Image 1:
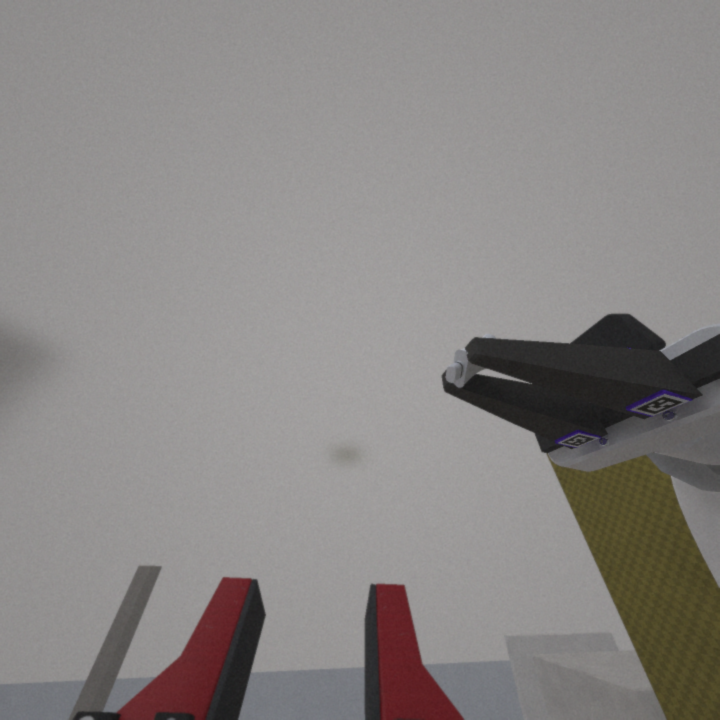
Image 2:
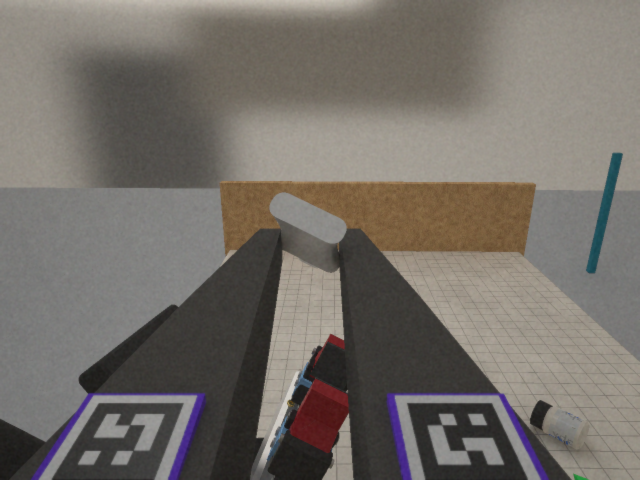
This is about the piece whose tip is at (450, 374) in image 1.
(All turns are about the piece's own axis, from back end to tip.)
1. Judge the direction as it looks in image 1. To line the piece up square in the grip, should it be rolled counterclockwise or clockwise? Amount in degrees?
clockwise, 28°

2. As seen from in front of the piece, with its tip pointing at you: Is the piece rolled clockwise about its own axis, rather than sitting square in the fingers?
no

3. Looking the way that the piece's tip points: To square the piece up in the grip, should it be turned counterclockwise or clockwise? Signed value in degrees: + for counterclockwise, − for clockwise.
28

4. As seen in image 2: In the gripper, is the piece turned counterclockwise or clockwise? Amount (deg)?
clockwise, 28°
